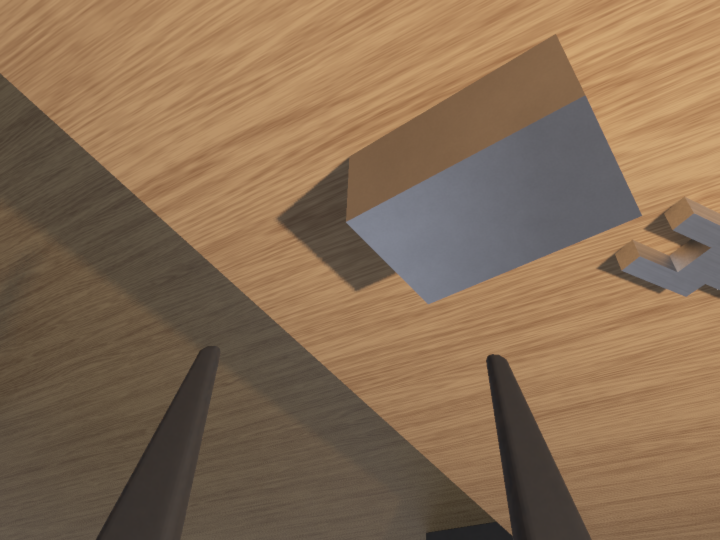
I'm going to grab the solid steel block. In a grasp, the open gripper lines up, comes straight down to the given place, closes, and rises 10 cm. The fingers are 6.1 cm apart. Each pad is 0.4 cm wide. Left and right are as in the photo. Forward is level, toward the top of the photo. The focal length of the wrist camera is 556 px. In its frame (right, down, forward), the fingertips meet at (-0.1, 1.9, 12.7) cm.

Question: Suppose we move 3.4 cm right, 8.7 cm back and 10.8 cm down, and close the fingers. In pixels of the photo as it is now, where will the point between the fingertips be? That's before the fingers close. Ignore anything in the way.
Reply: (431, 266)

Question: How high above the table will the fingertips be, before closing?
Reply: 3.0 cm

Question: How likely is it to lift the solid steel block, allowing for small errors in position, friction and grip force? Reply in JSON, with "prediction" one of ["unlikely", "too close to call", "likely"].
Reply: {"prediction": "unlikely"}

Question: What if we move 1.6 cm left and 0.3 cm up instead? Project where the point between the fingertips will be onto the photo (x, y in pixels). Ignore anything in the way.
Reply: (282, 363)

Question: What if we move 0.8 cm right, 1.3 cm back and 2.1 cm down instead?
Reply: (385, 316)

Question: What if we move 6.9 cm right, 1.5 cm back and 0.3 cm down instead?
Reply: (628, 381)

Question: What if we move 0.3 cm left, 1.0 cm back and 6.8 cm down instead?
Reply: (351, 196)

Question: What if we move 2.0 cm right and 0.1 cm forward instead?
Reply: (440, 352)

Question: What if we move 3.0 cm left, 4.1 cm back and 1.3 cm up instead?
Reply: (240, 479)

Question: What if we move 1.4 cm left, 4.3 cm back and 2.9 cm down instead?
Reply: (314, 351)

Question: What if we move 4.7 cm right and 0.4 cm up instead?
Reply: (562, 372)
